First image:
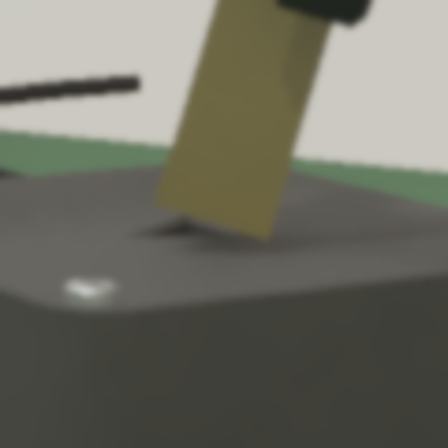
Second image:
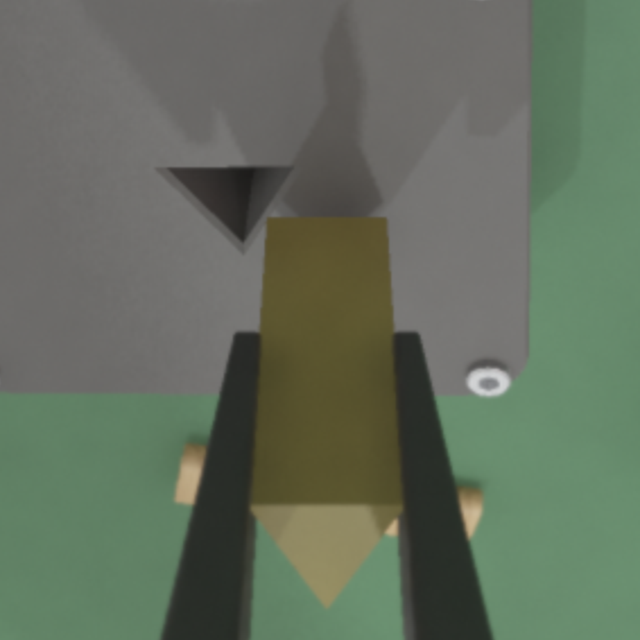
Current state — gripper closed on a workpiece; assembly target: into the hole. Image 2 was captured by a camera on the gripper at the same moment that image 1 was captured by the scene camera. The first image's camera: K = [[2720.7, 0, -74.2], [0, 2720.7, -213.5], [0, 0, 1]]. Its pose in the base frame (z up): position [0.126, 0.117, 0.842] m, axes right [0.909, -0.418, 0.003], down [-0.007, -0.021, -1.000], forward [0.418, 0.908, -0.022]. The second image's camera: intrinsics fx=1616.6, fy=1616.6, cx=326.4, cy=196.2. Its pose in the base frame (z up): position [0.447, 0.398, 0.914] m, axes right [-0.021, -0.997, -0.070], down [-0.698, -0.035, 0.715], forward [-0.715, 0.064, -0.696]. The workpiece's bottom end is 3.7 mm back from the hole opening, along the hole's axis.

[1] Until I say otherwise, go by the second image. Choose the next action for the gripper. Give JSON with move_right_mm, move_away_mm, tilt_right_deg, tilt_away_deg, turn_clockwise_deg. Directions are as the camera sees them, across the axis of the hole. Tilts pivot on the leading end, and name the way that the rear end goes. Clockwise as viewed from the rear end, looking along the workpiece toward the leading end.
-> {"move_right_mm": -12.2, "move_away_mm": -2.9, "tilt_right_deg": -2, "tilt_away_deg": 17, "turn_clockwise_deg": -4}
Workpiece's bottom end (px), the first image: (210, 218)
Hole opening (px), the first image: (193, 229)
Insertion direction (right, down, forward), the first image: [0.00, 1.00, 0.02]
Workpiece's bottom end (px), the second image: (326, 247)
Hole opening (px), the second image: (233, 197)
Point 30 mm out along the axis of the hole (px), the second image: (204, 391)
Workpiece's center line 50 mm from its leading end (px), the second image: (326, 512)
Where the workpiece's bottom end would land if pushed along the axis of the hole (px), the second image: (328, 225)
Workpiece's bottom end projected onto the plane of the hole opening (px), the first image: (210, 247)
